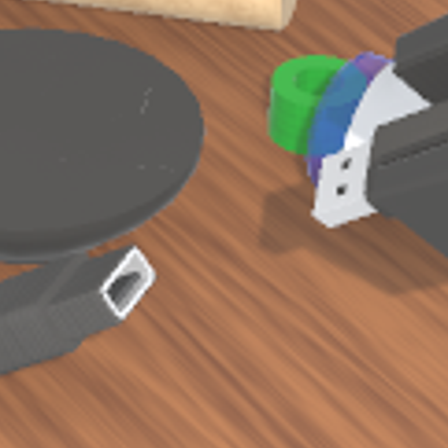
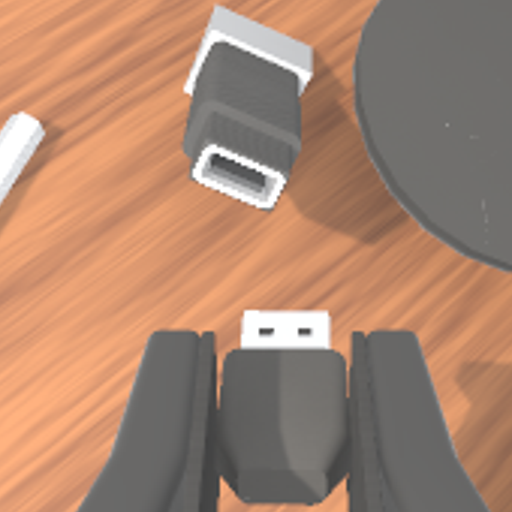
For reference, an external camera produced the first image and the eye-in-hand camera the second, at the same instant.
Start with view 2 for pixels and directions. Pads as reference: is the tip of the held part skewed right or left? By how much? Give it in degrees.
Right, 1 degree

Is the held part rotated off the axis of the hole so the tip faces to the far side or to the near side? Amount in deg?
0 degrees

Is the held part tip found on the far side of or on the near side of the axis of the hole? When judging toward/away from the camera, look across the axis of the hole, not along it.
Far side

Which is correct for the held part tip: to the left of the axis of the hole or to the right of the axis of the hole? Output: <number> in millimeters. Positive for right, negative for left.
8

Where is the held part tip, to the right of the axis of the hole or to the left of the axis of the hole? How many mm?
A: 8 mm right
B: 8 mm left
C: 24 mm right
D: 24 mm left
A

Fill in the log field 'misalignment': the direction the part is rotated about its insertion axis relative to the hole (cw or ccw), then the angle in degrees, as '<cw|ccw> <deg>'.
ccw 25
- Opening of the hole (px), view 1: x=128, y=283
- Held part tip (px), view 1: x=325, y=193
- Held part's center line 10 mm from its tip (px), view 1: x=372, y=176
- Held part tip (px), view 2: x=286, y=323
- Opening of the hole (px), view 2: x=239, y=177
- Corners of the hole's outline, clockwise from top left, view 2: x=210, y=150, x=279, y=179, x=266, y=204, x=198, y=175
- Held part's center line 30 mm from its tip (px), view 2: x=282, y=457
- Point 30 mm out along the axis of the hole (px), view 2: x=231, y=264
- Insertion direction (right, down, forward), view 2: [0.01, -0.42, 0.91]
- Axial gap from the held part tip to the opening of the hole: 40 mm
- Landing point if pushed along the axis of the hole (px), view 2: x=287, y=198
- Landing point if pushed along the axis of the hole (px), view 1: x=150, y=256

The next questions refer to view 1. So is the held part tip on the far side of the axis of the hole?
Yes

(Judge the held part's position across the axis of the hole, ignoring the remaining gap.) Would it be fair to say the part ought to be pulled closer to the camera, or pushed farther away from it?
pulled
